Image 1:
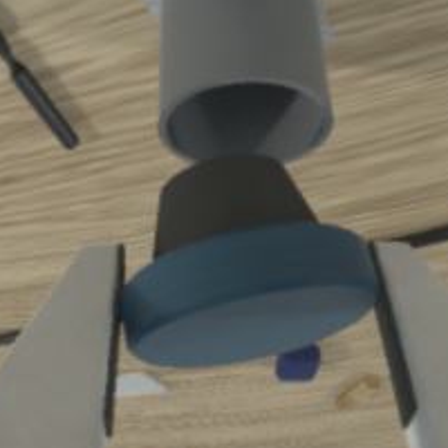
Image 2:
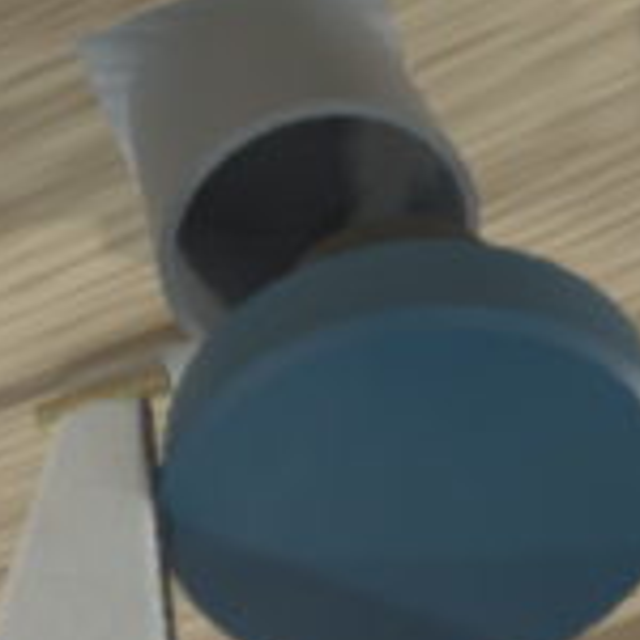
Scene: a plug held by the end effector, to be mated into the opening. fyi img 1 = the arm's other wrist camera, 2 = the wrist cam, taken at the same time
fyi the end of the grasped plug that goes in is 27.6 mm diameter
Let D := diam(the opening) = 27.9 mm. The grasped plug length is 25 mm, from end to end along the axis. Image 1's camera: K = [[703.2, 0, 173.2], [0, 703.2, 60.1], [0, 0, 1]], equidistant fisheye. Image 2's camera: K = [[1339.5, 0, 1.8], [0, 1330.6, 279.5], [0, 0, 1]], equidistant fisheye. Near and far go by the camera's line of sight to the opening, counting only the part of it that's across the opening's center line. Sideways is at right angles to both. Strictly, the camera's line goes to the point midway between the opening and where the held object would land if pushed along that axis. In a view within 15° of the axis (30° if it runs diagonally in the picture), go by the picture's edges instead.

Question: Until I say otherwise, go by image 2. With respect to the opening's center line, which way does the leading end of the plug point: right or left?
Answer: Right
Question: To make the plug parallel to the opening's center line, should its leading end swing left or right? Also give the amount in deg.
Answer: 9.2° left
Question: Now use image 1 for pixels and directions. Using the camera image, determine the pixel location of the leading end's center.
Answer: [223, 187]
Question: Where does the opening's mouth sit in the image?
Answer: [245, 129]
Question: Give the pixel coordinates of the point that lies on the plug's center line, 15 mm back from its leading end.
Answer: [242, 271]
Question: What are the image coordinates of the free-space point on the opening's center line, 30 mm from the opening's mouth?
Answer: [254, 294]
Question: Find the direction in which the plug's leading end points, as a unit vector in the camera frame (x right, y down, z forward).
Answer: [-0.16, -0.77, 0.61]
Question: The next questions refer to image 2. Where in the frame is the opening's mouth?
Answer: [322, 248]
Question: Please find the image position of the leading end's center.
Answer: [399, 320]
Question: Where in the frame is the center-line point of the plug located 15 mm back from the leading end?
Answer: [415, 437]
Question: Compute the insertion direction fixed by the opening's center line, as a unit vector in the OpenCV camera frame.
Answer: [-0.02, -0.57, 0.82]
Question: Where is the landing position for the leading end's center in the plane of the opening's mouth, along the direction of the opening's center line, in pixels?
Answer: [366, 247]
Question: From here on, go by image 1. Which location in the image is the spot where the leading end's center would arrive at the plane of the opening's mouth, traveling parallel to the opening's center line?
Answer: [221, 129]
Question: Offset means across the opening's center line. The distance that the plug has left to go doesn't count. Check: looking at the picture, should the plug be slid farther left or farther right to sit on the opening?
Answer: Farther right
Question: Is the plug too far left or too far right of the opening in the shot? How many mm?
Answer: Left, 4 mm
